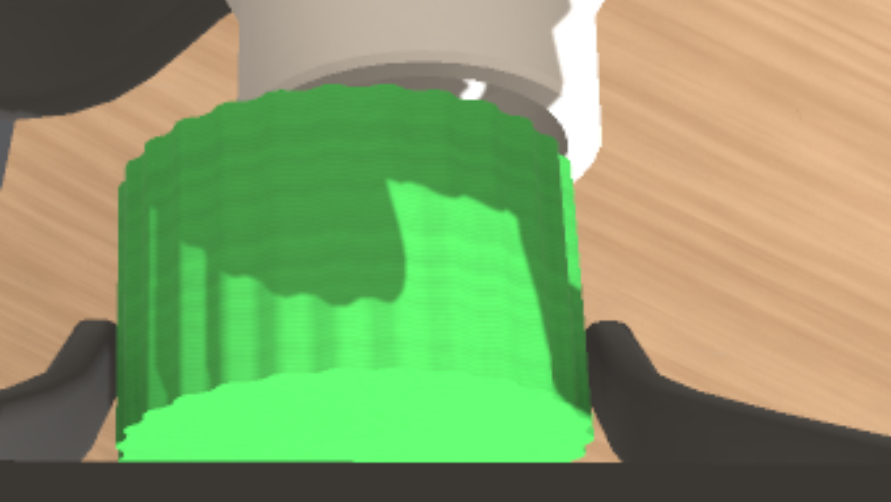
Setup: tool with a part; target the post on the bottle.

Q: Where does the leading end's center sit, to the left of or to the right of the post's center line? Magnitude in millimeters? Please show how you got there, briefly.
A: Leading end at [346, 197], post at [417, 153]
Gap along the axis ≈ 4.1 mm
Pushed straight on, it lands at [346, 153]
Its miss has a component of 71.3 px to the left
Scale that way ≈ 11.76 px/mm
Offset = 71.3 / 11.76 = 6.1 mm
=> left, 6.1 mm
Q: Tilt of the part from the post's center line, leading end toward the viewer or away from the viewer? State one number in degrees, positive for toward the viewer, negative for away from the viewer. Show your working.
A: Leading end at [346, 197]
20 mm back along its center line: [354, 421]
If it were straight, that would be at [344, 420]
The difference has a component of 1.0 px away from the viewer
At about 4.13 px/mm, that's 1.0 / 4.13 = 0.2 mm
Its tail end leans asin(0.2 / 20) = 1° that way, so its leading end points toward the viewer
=> +1
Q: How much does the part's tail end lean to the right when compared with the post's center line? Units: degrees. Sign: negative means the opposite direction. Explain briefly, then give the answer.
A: Leading end at [346, 197]
20 mm back along its center line: [354, 421]
If it were straight, that would be at [344, 420]
The difference has a component of 9.1 px to the right
At about 12.41 px/mm, that's 9.1 / 12.41 = 0.7 mm
Its tail end leans asin(0.7 / 20) = 2° that way, so its leading end points to the left
=> +2
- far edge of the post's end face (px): [414, 229]
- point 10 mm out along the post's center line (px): [418, 260]
